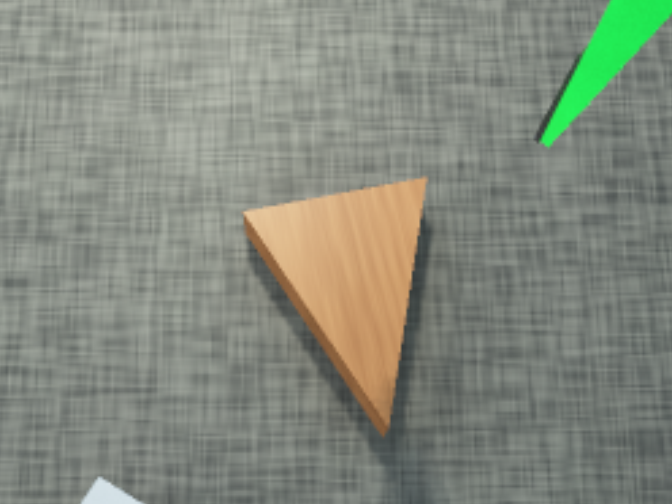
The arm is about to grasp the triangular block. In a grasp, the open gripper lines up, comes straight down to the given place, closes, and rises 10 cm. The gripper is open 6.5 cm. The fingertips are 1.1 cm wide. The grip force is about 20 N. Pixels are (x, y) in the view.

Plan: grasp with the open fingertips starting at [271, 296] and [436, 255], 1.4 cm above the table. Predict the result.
It's held firmly, and lifts cleanly.
